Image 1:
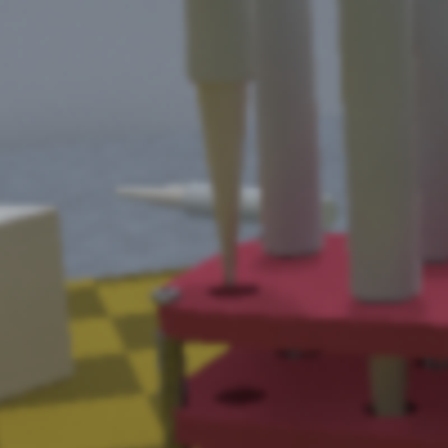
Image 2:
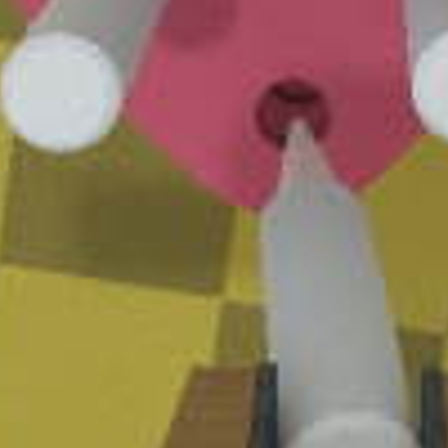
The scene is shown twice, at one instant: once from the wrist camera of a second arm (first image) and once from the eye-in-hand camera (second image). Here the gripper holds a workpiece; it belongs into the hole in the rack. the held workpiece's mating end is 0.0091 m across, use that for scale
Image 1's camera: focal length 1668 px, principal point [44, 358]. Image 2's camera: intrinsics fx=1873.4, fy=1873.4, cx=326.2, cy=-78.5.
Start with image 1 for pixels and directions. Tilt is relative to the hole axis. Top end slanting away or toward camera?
toward

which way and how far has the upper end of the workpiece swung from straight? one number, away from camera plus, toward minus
-4°

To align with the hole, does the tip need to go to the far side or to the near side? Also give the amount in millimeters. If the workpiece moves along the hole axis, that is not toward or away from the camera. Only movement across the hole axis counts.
Far side, 1.0 mm

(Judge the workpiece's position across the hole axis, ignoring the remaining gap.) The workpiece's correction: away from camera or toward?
Away from the camera.
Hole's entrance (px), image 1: [233, 290]
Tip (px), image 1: [230, 283]
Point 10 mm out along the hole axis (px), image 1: [230, 235]
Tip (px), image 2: [298, 125]
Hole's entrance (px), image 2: [292, 115]
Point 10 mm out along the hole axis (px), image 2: [289, 139]
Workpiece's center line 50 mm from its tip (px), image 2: [321, 276]
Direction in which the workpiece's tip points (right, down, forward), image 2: [-0.06, -0.20, 0.98]
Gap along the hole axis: 1.6 mm
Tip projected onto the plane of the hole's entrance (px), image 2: [298, 121]
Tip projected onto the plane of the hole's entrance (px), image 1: [230, 292]
